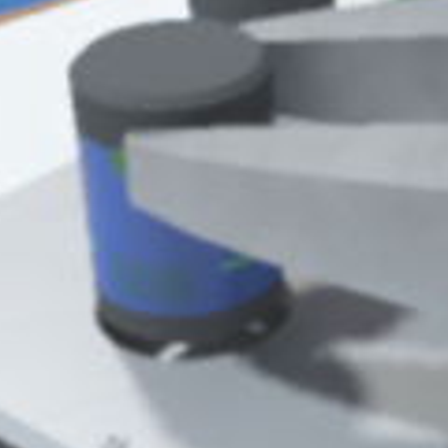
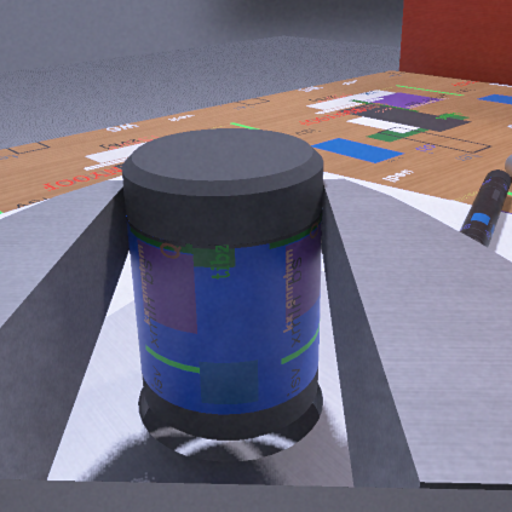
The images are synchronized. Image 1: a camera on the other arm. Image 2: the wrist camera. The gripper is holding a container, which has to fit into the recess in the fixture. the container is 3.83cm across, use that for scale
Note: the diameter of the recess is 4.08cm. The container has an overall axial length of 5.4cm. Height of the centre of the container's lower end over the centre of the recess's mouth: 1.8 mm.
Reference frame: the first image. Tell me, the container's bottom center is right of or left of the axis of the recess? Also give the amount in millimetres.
left, 0.6 mm
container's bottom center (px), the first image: (190, 295)
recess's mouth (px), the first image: (194, 303)
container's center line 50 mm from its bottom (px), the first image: (171, 75)
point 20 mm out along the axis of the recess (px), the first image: (186, 219)
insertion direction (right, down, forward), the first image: [0.02, 0.85, 0.52]
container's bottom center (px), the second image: (230, 387)
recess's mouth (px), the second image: (230, 395)
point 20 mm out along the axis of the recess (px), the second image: (228, 317)
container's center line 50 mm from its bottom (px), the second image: (223, 172)
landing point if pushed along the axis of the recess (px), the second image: (231, 393)
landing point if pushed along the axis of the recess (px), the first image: (191, 303)
